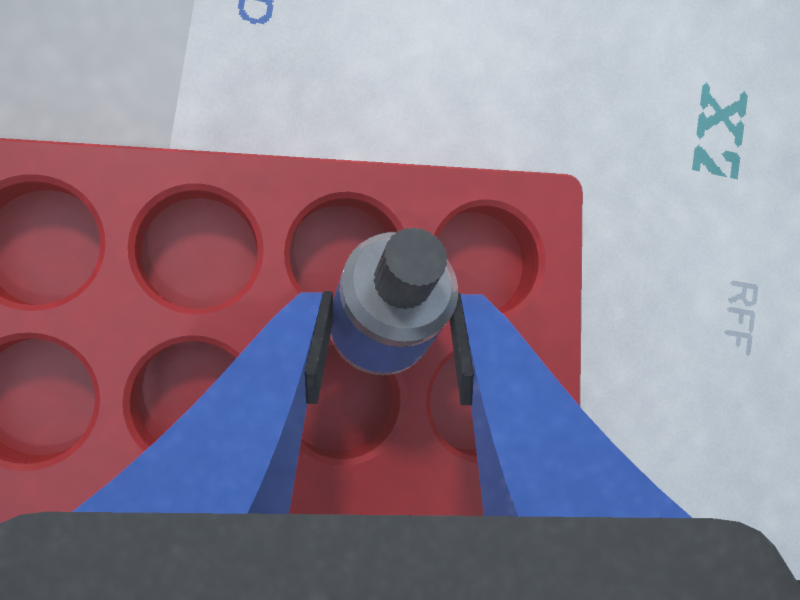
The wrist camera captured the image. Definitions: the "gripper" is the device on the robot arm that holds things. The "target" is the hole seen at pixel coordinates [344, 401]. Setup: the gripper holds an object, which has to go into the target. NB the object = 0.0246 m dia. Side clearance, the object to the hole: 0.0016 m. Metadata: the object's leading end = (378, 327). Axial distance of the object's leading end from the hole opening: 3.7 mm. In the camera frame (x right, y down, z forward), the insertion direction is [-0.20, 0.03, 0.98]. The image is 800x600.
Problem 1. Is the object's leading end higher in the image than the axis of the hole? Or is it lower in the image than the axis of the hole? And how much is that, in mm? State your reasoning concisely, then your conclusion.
Leading end at (378, 327), hole at (344, 401)
Gap along the axis ≈ 3.7 mm
Pushed straight in, it lands at (375, 327)
Its miss has a component of 73.5 px toward the top of the picture
Scale that way ≈ 4.16 px/mm
Offset = 73.5 / 4.16 = 17.7 mm
=> 17.7 mm higher
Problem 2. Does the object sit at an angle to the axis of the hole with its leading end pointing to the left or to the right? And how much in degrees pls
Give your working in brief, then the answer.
Leading end at (378, 327)
30 mm back along its center line: (405, 276)
If it were straight, that would be at (404, 328)
The difference has a component of 3.0 px to the right
At about 4.89 px/mm, that's 3.0 / 4.89 = 0.6 mm
Its back end leans asin(0.6 / 30) = 1° that way, so its leading end points to the left
=> 1° left
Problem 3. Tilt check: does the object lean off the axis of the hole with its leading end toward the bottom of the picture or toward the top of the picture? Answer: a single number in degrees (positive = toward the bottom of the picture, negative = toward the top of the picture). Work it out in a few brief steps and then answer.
Leading end at (378, 327)
30 mm back along its center line: (405, 276)
If it were straight, that would be at (404, 328)
The difference has a component of 52.3 px toward the top of the picture
At about 4.99 px/mm, that's 52.3 / 4.99 = 10.5 mm
Its back end leans asin(10.5 / 30) = 20° that way, so its leading end points toward the bottom of the picture
=> 20
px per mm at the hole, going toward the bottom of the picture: 4.2
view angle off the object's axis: 23°
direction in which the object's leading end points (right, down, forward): [-0.21, 0.38, 0.90]
